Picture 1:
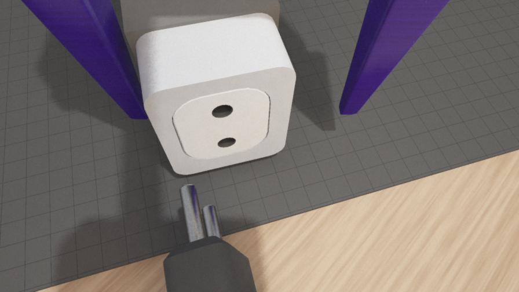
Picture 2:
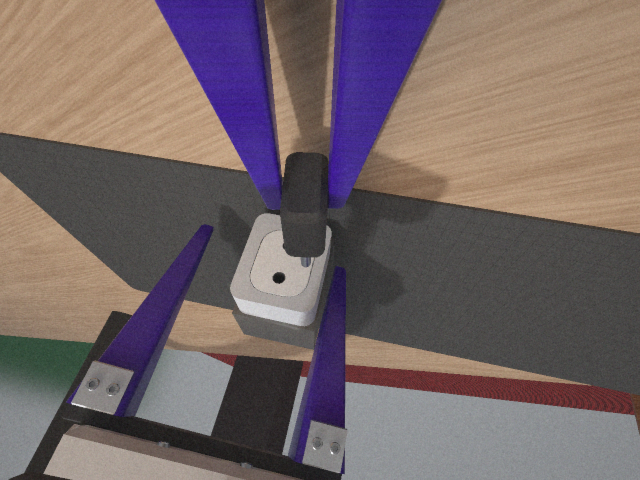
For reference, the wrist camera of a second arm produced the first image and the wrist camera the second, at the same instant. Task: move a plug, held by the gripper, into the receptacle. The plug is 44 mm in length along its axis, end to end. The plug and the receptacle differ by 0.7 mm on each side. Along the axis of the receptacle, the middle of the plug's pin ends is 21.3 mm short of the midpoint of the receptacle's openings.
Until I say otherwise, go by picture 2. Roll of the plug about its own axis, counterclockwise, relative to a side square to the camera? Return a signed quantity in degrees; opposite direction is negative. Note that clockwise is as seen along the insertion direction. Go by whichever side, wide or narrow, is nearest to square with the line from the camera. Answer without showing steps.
-4

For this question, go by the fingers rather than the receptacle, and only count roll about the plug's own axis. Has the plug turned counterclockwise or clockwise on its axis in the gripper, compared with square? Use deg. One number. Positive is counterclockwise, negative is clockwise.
-4

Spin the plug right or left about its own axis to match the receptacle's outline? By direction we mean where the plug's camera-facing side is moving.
Left

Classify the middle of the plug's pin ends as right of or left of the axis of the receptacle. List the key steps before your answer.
Tip at (306, 245), receptacle at (283, 261)
Gap along the axis ≈ 21.3 mm
Pushed straight in, it lands at (307, 266)
Its miss has a component of 23.0 px right
Scale that way ≈ 1.96 px/mm
Offset = 23.0 / 1.96 = 11.7 mm
=> Right

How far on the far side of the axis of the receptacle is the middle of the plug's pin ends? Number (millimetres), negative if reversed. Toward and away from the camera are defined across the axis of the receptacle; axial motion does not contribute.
-4.2

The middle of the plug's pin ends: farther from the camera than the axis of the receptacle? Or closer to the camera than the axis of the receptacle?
Closer
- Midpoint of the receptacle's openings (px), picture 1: (224, 128)
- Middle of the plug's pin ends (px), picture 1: (198, 197)
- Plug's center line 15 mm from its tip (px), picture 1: (208, 248)
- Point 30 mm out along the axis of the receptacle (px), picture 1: (247, 215)
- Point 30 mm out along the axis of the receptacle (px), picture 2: (279, 229)
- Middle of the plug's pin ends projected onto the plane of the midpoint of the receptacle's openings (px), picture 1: (186, 136)

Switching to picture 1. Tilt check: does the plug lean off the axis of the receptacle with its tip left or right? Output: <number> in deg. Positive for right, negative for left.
0
